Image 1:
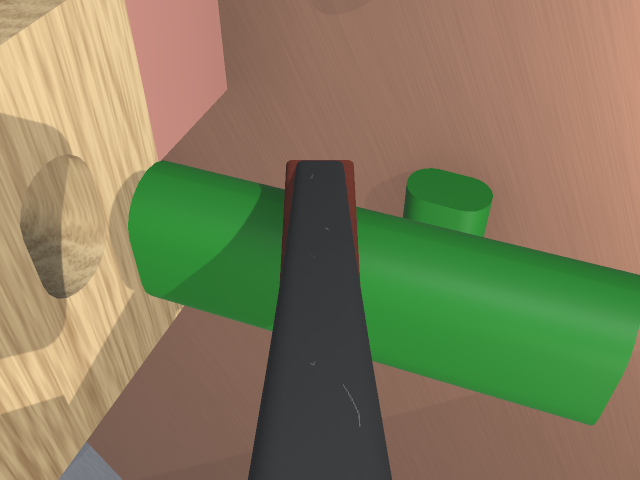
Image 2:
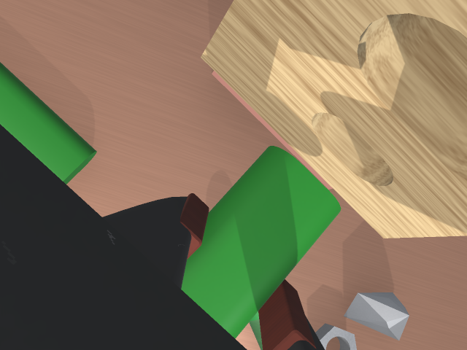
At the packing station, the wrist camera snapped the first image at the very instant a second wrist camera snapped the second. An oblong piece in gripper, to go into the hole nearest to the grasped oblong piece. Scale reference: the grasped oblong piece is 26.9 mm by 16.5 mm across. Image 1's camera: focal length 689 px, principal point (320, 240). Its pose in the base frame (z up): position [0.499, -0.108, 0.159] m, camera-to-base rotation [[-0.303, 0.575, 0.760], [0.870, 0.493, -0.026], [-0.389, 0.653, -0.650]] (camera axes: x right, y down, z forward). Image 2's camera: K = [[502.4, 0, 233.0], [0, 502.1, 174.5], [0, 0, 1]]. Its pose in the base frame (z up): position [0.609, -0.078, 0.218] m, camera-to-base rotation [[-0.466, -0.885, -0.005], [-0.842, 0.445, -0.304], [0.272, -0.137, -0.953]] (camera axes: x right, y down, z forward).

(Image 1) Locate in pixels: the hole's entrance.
(67, 229)
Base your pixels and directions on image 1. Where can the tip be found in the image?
(160, 230)
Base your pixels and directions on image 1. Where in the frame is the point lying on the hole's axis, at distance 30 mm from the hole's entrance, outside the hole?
(225, 281)
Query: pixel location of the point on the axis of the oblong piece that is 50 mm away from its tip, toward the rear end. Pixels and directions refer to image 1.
(442, 306)
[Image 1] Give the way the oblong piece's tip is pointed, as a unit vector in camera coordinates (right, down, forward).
[-0.94, -0.24, 0.24]
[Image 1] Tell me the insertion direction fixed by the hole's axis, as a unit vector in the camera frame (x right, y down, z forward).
[-0.92, -0.28, 0.27]
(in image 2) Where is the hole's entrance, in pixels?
(351, 150)
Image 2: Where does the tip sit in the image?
(303, 179)
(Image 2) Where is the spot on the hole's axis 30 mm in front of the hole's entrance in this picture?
(282, 232)
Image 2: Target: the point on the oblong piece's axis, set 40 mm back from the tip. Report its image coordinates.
(206, 291)
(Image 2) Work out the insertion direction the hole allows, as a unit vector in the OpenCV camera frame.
[0.64, -0.71, 0.29]
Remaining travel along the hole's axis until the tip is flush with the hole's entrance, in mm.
12.5 mm
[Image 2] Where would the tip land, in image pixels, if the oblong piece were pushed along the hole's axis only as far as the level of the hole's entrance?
(330, 148)
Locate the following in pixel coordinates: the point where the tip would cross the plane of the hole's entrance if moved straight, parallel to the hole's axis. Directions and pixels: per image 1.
(100, 211)
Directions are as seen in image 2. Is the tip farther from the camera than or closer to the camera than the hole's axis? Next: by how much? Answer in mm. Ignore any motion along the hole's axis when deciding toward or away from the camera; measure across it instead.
Farther, 7.3 mm
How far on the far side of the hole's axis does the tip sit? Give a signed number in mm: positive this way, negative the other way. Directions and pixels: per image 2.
7.3
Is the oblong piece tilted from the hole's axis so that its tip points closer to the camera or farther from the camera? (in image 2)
Closer
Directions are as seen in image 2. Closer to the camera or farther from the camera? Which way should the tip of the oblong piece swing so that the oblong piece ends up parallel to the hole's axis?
Farther
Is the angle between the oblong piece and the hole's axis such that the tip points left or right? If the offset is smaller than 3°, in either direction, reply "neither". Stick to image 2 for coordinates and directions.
neither
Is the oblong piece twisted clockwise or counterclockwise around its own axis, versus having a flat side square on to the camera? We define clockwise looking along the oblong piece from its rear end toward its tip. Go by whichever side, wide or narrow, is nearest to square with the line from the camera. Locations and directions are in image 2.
Clockwise
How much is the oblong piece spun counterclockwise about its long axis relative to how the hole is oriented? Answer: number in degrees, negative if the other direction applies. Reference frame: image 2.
0
